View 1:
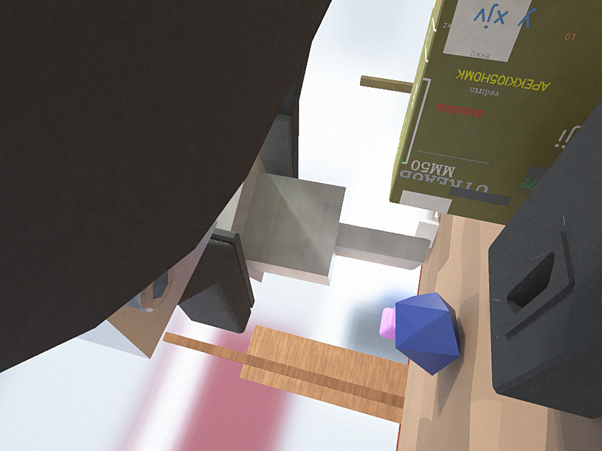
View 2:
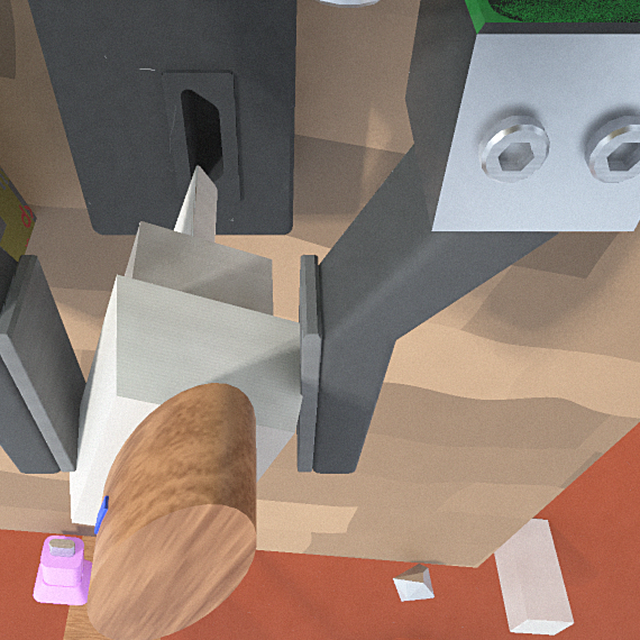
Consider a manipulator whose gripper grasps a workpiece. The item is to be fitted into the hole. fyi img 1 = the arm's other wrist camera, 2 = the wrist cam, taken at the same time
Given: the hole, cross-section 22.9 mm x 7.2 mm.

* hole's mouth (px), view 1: [528, 287]
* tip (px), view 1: [419, 257]
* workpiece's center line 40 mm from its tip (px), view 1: [259, 226]
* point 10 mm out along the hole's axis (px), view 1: [484, 278]
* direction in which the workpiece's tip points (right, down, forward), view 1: [0.97, 0.19, -0.14]
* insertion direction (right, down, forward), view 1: [0.97, 0.21, -0.15]
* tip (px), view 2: [193, 213]
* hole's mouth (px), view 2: [204, 143]
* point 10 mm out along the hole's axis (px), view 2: [200, 172]
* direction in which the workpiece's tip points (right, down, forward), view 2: [-0.02, -0.81, 0.58]
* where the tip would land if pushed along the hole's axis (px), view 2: [203, 130]
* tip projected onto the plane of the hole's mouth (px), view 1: [534, 283]
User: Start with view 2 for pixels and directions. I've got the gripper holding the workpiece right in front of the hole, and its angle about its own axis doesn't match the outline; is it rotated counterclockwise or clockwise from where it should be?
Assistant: It's rotated 22.3° clockwise from where it should be.
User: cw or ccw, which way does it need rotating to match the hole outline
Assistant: ccw
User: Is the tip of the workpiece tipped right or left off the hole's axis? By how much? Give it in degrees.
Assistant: left, 1.4 deg
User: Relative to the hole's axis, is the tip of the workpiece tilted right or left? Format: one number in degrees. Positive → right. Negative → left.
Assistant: -1.4
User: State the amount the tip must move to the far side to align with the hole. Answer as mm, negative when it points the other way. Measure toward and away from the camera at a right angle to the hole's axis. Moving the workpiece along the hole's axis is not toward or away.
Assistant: +2.7
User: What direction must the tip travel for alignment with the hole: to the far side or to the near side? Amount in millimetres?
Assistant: far side, 2.7 mm
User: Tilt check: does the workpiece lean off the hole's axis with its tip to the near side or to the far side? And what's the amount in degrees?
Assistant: 0.0 deg
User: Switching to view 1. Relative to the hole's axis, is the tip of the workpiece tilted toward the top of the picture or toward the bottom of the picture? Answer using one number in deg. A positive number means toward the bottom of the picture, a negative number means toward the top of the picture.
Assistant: -1.3
